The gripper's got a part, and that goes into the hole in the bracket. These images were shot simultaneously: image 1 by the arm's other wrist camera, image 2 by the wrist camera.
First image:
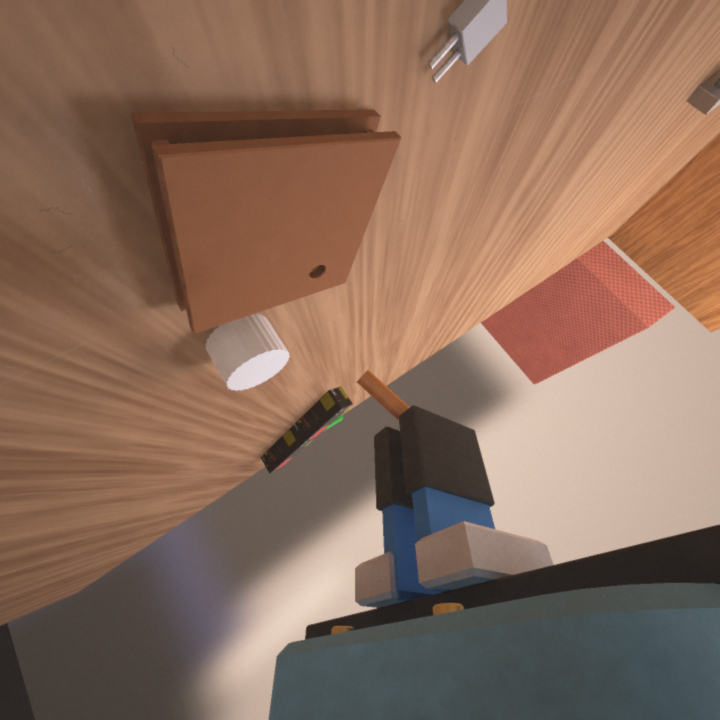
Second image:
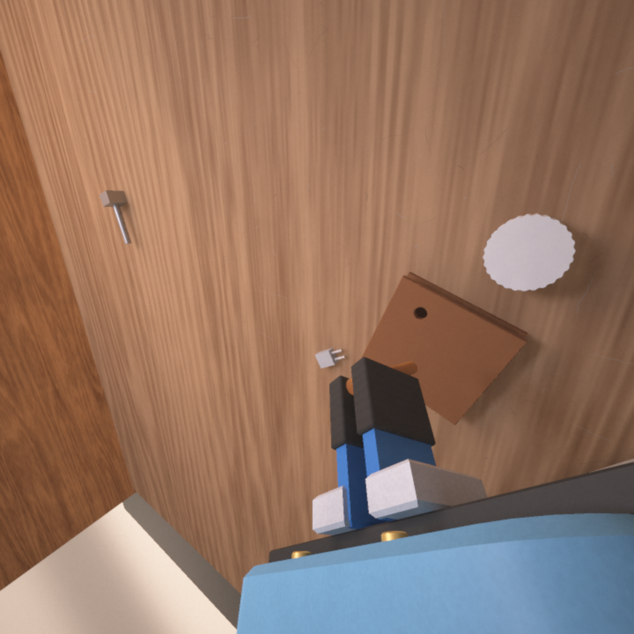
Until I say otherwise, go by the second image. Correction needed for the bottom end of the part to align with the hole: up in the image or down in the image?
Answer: up

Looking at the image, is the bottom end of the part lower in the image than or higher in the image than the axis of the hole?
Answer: lower

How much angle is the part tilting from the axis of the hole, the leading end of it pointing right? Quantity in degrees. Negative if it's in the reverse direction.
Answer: 14

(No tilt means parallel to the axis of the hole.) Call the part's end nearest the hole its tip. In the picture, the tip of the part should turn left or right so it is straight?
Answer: left

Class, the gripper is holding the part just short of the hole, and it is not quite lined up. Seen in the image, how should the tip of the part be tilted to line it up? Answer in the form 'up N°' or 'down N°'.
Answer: up 11°
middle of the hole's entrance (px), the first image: [317, 272]
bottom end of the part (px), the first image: [362, 375]
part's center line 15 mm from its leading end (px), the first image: [397, 408]
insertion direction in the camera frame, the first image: [-0.56, -0.79, 0.26]
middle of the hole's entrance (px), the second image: [420, 313]
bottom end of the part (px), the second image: [411, 367]
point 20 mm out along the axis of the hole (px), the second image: [408, 325]
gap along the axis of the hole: 44.8 mm
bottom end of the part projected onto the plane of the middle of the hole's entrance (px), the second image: [437, 331]
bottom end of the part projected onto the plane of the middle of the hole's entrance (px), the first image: [290, 273]
